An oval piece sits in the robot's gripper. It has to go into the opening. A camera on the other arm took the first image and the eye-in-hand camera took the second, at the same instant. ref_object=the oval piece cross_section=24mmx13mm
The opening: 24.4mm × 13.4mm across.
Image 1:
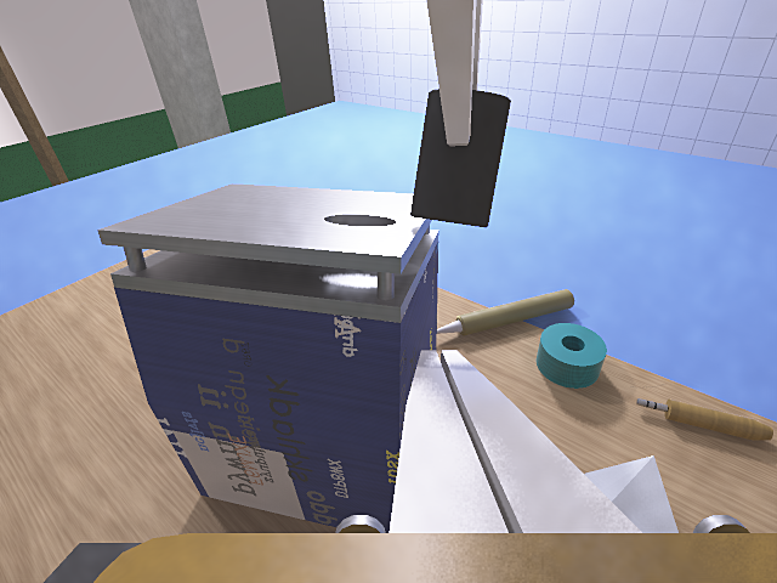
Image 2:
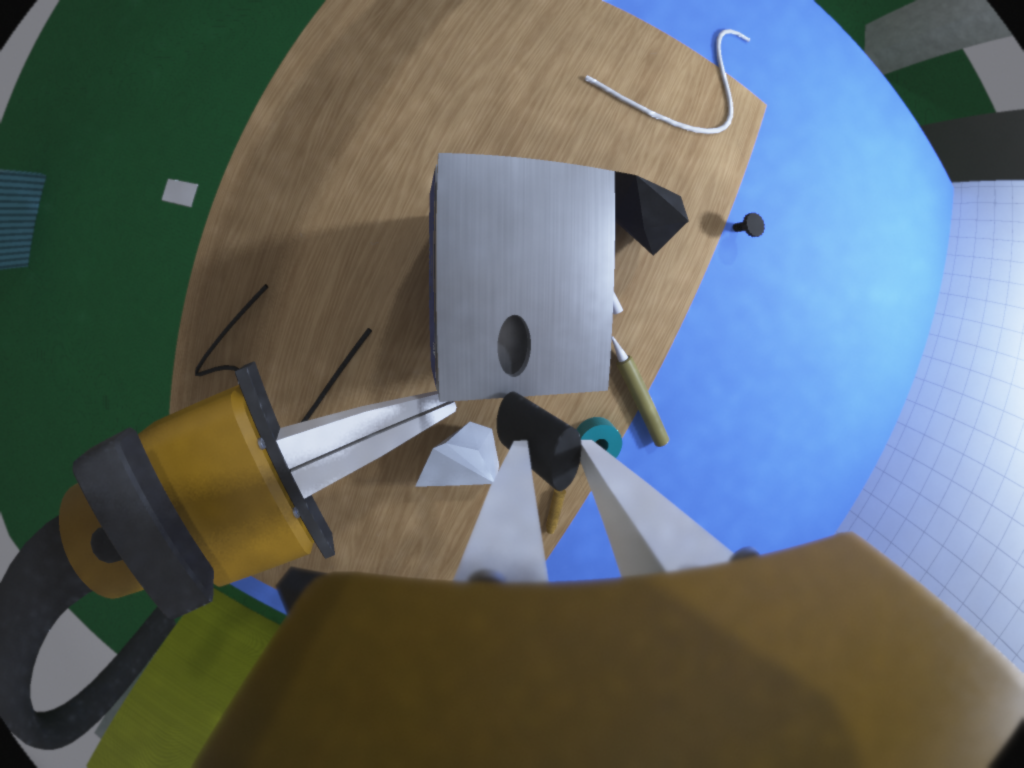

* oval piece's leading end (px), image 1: x=448, y=222
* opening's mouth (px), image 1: x=359, y=220
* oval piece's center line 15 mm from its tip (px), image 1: x=456, y=171
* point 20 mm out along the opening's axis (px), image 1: x=358, y=156
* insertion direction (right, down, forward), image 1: [0.00, 0.91, 0.42]
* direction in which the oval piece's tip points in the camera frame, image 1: [-0.14, 0.97, 0.18]
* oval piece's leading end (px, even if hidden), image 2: x=510, y=419
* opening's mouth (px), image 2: x=514, y=346
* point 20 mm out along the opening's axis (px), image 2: x=529, y=355
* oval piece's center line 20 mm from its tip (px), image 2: x=538, y=440
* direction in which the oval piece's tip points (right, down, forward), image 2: [-0.51, -0.30, 0.81]
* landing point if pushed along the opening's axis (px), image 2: x=508, y=417
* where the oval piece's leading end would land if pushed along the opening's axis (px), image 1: x=447, y=228
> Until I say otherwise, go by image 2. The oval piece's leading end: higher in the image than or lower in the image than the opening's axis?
lower
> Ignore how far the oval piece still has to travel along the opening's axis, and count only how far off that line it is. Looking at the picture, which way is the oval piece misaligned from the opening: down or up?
Down
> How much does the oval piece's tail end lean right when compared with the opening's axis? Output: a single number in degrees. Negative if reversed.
+16
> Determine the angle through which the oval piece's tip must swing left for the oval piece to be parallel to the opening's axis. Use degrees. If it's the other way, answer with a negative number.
-16
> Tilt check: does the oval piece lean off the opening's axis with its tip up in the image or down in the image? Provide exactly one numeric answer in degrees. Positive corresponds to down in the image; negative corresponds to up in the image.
-5
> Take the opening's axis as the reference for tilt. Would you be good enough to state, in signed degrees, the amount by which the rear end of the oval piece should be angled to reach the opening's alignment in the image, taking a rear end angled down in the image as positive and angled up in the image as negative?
-5°
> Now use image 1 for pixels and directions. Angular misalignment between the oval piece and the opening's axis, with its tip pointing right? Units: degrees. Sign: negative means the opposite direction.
-8
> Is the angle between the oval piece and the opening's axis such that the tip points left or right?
left
